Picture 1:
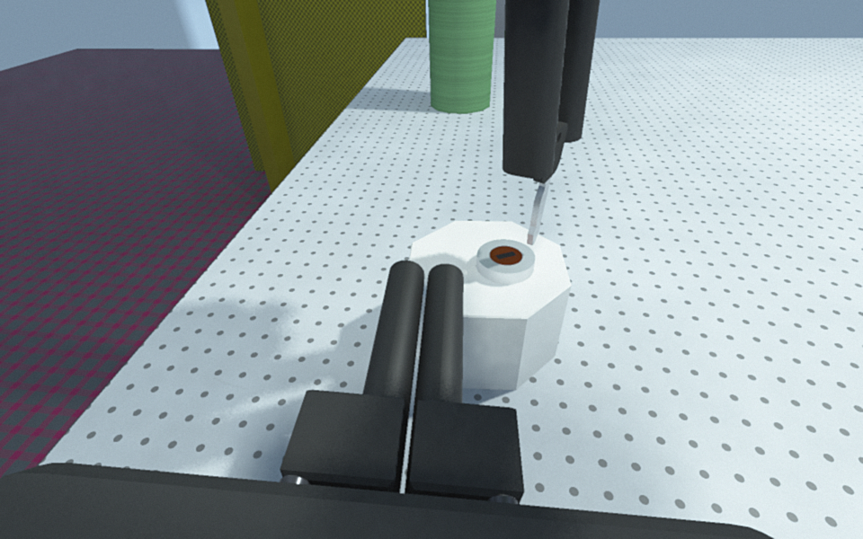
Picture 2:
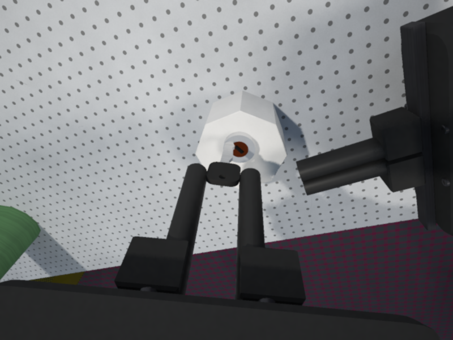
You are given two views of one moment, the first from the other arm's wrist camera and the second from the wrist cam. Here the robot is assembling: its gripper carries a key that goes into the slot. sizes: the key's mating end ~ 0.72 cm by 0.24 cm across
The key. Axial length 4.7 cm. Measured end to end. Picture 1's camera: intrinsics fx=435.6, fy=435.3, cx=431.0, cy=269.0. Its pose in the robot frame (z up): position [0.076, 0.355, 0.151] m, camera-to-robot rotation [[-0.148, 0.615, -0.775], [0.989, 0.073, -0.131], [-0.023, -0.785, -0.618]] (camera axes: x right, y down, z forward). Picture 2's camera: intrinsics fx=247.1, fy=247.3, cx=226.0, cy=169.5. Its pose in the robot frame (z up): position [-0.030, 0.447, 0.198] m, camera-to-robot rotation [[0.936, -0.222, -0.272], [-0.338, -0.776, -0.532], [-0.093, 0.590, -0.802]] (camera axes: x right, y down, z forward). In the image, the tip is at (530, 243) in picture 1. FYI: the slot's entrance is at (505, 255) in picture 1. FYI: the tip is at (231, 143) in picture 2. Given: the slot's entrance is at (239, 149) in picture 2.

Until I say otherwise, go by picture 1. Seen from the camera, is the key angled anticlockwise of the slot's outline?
Yes
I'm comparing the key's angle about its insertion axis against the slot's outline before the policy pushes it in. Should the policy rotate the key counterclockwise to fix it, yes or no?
No.
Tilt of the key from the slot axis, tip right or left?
left
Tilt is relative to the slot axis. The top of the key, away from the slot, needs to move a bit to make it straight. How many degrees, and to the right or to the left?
3.5° to the left
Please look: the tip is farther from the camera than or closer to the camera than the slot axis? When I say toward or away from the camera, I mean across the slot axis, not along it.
farther
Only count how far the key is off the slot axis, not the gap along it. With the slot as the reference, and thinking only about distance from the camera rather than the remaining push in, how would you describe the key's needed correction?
Closer to the camera
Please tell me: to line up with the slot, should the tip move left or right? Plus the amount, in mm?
left, 9.0 mm
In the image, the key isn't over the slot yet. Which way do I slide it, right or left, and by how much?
Left, 9.0 mm
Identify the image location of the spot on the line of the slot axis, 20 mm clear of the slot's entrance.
(510, 211)
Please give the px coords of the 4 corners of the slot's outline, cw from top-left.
(495, 255), (512, 251), (516, 255), (498, 259)
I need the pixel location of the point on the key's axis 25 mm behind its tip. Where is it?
(543, 186)
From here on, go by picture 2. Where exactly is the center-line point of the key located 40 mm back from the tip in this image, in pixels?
(223, 176)
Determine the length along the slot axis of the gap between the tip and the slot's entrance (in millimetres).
4.7 mm
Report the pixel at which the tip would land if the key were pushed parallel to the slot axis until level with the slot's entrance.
(231, 139)
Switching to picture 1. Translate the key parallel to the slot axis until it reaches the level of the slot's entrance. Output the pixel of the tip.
(529, 253)
